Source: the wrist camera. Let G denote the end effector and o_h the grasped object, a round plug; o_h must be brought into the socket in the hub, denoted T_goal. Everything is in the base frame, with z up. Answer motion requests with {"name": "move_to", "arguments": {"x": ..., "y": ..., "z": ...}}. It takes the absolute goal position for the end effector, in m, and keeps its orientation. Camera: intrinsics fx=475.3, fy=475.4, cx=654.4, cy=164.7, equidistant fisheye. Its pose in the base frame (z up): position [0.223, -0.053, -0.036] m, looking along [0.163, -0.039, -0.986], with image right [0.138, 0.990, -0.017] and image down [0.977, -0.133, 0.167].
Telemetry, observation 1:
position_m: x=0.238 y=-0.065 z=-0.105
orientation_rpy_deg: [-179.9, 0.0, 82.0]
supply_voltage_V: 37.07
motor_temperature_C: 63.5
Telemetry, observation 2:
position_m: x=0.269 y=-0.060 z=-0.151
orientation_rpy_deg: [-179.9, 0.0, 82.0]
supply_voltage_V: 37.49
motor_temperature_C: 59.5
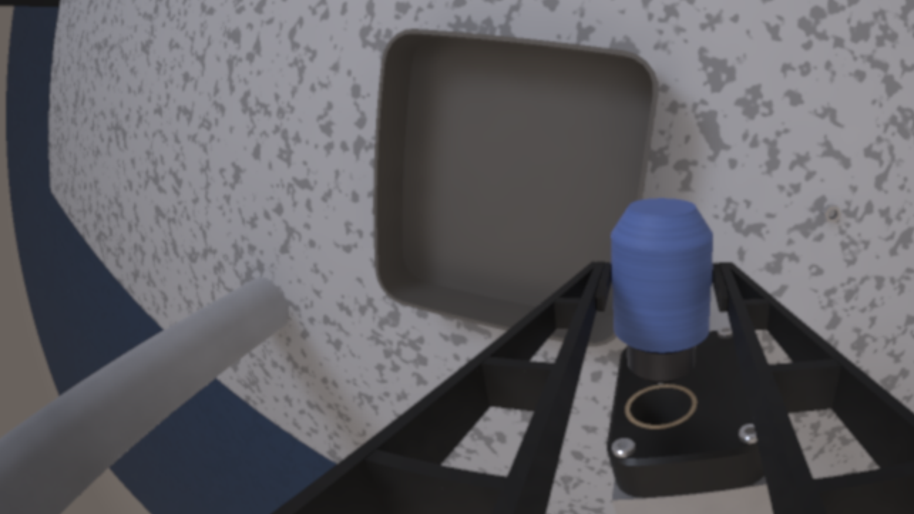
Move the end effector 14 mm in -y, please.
{"name": "move_to", "arguments": {"x": 0.269, "y": -0.074, "z": -0.151}}
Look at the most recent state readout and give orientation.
[-179.9, 0.0, 82.0]
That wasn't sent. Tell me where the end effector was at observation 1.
x=0.238 y=-0.065 z=-0.105
